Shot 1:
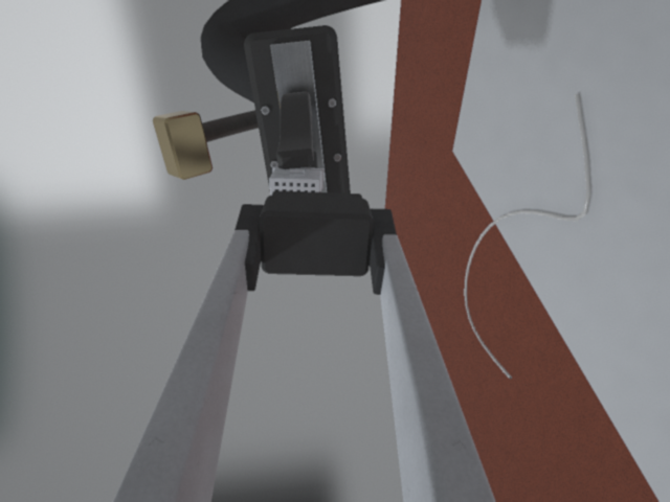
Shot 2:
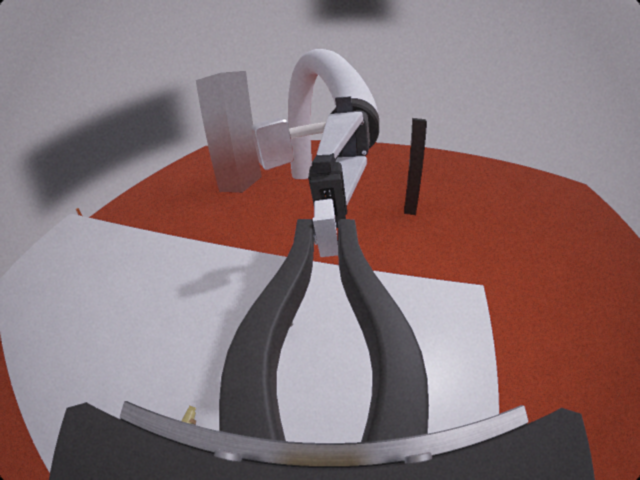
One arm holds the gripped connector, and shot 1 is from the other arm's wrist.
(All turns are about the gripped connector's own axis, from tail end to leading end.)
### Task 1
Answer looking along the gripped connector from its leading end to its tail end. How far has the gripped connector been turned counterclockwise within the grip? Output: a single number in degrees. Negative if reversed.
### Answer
-7

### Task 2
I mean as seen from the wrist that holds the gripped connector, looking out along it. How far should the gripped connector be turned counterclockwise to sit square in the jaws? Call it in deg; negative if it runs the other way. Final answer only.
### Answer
-7

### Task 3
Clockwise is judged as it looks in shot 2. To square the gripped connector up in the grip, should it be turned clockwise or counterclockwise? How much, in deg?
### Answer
Clockwise, 7°
